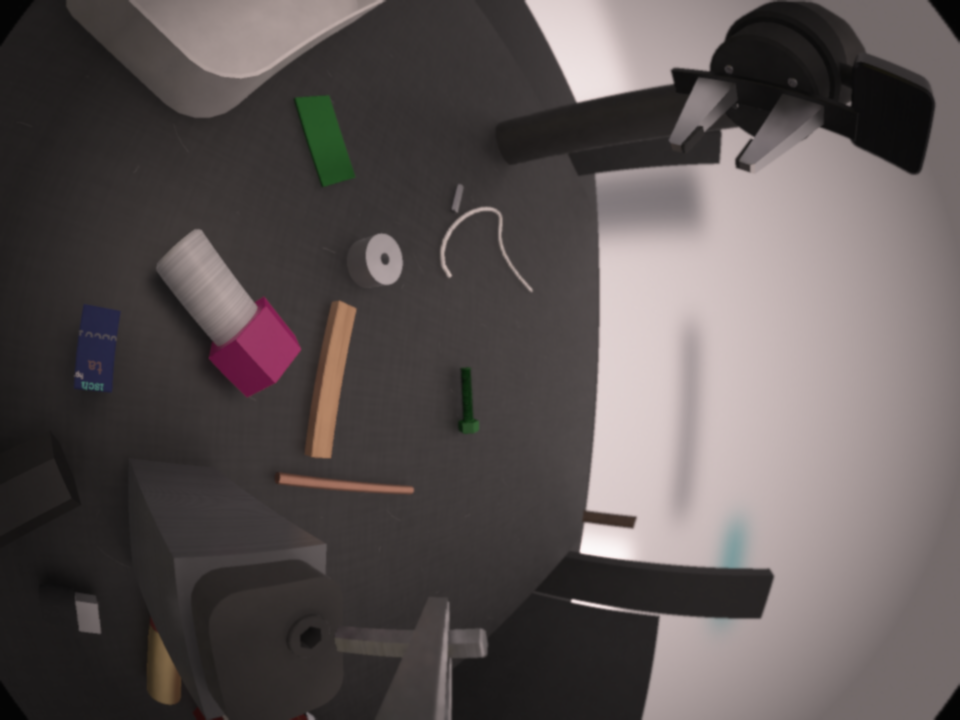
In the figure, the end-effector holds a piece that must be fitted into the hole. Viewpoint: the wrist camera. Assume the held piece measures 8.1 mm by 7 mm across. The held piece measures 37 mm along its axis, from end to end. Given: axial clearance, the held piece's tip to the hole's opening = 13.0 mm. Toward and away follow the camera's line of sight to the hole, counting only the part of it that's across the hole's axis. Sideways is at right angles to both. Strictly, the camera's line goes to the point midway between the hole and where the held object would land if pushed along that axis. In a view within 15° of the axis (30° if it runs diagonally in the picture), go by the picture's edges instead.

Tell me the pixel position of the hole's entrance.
[310, 637]
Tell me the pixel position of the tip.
[340, 638]
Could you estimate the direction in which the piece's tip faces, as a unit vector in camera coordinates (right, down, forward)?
[-0.98, 0.17, 0.08]
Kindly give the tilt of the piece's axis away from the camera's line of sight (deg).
60°
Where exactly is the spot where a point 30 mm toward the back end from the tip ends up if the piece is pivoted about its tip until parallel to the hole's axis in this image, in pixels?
[436, 695]
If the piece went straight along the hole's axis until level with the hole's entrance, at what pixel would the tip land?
[310, 616]
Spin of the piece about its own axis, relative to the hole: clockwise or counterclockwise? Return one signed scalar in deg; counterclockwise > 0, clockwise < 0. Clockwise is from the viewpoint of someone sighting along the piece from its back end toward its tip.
-1
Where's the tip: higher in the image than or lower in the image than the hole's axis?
higher
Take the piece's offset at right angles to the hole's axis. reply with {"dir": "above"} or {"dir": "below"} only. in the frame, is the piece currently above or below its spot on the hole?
{"dir": "above"}
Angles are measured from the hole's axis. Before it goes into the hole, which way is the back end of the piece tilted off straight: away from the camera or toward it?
The back end is tilted 2° away from the camera.
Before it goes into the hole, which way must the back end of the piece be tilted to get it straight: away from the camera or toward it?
The back end must be tilted 2° toward the camera.
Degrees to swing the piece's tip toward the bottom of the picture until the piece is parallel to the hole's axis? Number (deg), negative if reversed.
-27
